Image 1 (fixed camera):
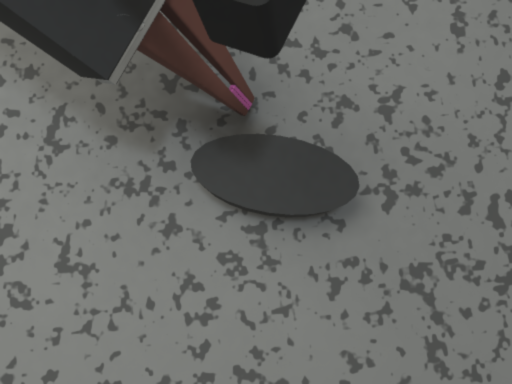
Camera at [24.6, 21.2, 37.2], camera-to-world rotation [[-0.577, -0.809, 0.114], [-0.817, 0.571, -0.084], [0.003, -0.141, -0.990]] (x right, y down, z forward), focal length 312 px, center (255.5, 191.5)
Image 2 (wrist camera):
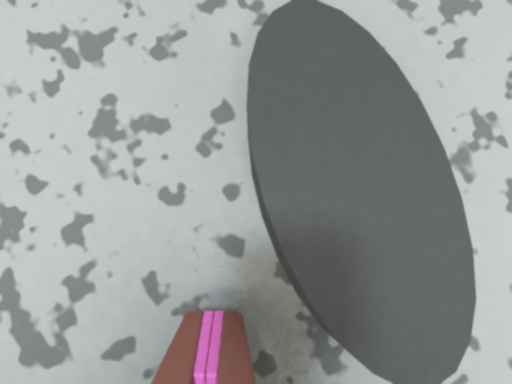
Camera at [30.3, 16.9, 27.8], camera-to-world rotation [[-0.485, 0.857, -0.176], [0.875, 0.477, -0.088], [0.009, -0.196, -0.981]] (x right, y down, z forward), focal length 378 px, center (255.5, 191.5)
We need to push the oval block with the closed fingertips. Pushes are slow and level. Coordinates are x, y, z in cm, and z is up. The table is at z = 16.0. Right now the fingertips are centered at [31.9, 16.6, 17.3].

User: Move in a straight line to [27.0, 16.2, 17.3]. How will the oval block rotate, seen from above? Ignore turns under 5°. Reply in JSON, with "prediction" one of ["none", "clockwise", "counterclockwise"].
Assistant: {"prediction": "clockwise"}
